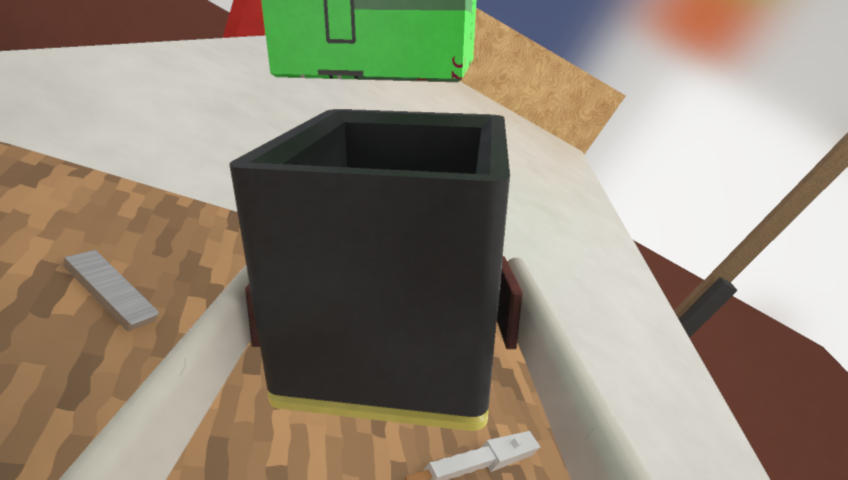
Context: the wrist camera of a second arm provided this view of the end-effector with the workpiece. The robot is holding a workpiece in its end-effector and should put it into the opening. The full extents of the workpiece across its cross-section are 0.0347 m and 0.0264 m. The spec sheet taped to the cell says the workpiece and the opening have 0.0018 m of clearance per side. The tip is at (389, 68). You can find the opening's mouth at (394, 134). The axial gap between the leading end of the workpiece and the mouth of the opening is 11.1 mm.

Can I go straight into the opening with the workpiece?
Yes. It's lined up and straight, so push it straight in.
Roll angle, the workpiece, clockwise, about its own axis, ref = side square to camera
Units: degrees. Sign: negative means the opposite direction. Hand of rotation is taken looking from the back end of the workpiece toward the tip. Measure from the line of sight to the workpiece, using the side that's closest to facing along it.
12
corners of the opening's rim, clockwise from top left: (267, 159), (343, 112), (482, 117), (475, 169)
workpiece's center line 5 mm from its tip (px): (389, 36)
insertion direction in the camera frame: [-0.01, 0.91, 0.42]
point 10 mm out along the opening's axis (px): (394, 75)
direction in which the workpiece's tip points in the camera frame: [-0.01, 0.91, 0.42]
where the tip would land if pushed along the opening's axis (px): (391, 134)
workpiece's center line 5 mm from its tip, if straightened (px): (389, 36)
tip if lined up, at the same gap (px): (393, 68)
